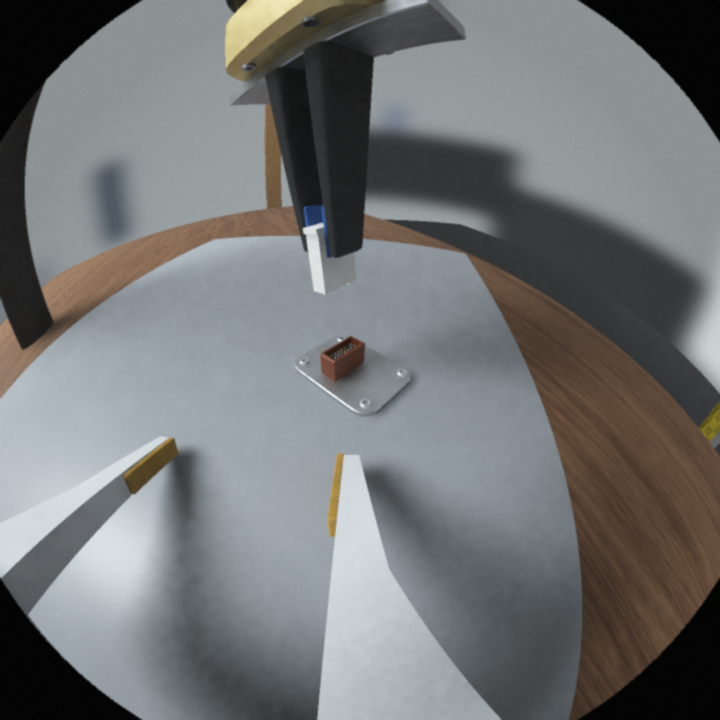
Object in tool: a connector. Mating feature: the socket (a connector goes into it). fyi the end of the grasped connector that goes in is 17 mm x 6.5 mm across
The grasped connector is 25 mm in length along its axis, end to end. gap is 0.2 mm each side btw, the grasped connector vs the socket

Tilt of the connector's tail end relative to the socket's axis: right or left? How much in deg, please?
5 deg left
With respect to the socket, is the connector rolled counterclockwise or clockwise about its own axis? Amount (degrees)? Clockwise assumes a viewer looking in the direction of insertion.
0 deg
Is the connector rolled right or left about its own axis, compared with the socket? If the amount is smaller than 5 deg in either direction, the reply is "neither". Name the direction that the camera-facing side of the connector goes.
neither
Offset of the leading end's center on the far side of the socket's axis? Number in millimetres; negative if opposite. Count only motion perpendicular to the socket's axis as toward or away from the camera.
3.1
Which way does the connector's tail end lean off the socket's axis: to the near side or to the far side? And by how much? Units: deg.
0 deg
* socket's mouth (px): (343, 347)
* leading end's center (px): (335, 285)
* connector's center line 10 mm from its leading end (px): (333, 261)
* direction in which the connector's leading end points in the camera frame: [0.05, 0.77, 0.63]
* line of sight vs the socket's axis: 54 deg
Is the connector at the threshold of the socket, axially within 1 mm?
no
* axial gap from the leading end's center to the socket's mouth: 28.4 mm
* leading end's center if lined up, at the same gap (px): (343, 288)
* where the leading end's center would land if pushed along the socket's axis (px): (336, 343)
